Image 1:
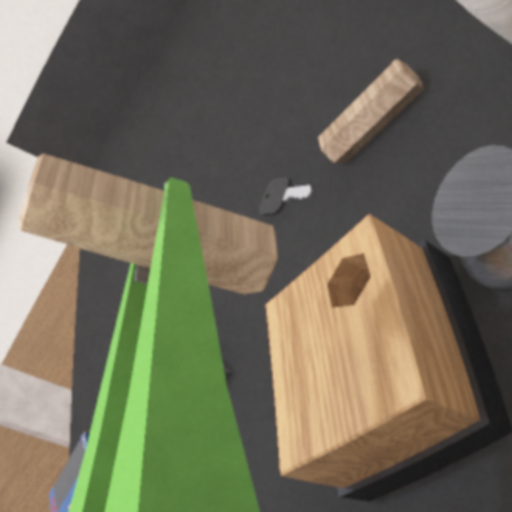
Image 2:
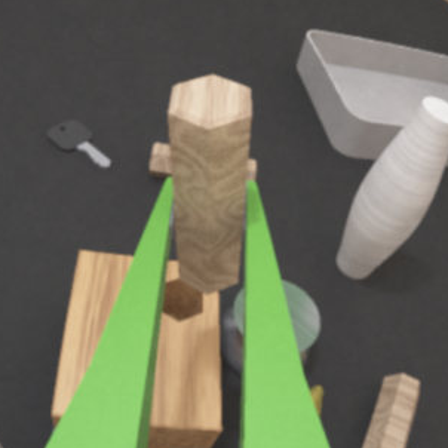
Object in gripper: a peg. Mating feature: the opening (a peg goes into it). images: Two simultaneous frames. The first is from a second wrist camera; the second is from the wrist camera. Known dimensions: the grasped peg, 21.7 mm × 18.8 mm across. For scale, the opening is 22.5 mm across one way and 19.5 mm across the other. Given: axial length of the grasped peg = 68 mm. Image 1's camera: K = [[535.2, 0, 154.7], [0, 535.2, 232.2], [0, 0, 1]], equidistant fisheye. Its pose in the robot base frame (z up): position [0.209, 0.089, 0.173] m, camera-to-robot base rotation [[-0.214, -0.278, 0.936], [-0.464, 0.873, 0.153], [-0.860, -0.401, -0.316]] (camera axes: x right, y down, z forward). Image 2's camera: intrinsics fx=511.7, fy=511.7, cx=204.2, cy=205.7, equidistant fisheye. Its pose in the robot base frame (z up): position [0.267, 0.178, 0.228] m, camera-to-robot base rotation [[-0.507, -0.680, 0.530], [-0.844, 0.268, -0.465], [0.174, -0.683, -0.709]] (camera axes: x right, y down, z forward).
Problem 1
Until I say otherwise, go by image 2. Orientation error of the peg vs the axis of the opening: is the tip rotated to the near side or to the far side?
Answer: far side
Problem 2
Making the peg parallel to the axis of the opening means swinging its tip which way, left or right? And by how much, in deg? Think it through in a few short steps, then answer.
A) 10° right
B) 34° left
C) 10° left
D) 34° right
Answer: Tip at (209, 269)
50 mm back along its center line: (210, 154)
If it were straight, that would be at (244, 154)
The difference has a component of 32.7 px left
At about 3.91 px/mm, that's 32.7 / 3.91 = 8.4 mm
Its rear end leans asin(8.4 / 50) = 10° that way, so its tip points right
So: C
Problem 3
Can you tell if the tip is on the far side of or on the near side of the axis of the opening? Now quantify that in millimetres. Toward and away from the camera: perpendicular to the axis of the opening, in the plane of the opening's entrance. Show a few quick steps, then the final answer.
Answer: Image 2: tip at (209, 269), opening at (179, 299)
Image 1: tip at (262, 261), opening at (348, 280)
Let g be the gap along the axis, d the offset away from image 2's camera, and s the offset to the right in image 2
s ≈ 7.5 mm
In image 2 it looks 11.6 mm out along the axis: 0.56 g + 0.83 d - 0.03 s = 11.6
In image 1 it looks 6.6 mm across the axis (down is positive): -0.73 d - 0.68 s = 6.6
Solving: g = 44.9 mm, d = -16.0 mm
So: 16.0 mm to the near side
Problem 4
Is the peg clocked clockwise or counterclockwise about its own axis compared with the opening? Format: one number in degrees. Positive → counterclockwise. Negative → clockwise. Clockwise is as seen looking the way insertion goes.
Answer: -4
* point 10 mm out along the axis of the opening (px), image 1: (328, 270)
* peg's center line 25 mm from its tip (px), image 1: (181, 237)
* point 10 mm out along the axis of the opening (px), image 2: (183, 285)
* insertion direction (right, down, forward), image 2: [-0.17, 0.68, 0.71]
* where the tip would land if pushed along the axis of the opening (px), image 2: (188, 335)
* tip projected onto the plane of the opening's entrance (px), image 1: (366, 312)
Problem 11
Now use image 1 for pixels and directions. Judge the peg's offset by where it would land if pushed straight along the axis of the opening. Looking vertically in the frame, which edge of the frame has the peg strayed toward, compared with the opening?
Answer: The bottom edge
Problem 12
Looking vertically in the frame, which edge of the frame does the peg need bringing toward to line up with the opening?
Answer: The top edge
